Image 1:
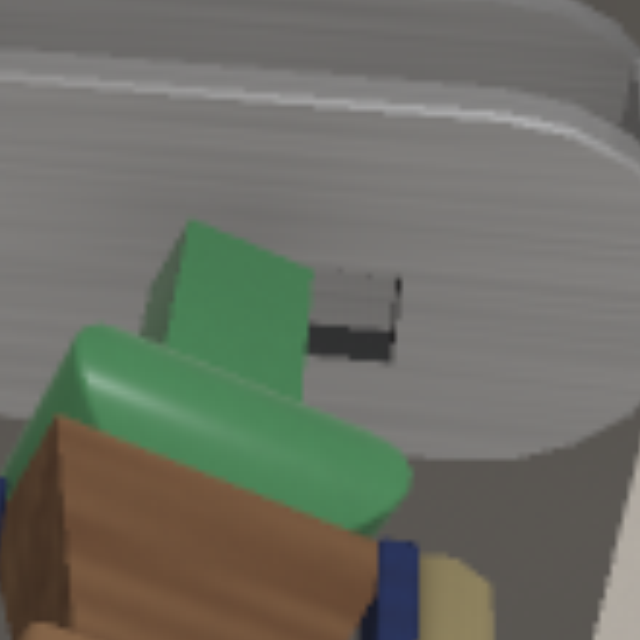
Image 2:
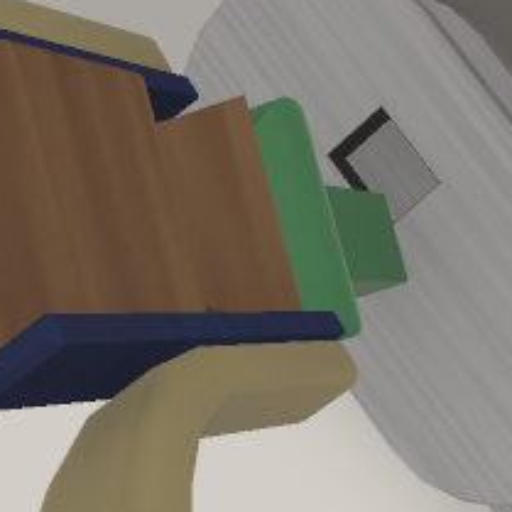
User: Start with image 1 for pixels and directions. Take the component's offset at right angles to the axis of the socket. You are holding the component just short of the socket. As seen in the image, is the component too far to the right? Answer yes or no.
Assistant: No

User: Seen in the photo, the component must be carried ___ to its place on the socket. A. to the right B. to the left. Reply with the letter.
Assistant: A

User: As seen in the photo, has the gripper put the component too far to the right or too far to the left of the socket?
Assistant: It has put it too far to the left.

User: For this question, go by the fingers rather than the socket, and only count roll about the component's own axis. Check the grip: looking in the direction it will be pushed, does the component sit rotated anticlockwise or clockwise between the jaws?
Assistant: It sits rotated clockwise between the jaws.

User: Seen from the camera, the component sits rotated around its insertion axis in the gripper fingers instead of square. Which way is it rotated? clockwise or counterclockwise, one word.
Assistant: clockwise

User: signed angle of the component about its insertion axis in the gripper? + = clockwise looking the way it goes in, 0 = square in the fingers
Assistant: +18°

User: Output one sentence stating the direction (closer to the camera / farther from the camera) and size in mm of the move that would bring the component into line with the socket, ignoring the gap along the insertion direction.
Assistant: Move it 4.7 mm farther from the camera.

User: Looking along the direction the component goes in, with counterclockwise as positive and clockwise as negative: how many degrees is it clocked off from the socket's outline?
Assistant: -23°

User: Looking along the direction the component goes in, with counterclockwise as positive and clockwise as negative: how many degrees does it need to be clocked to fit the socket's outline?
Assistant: 23°
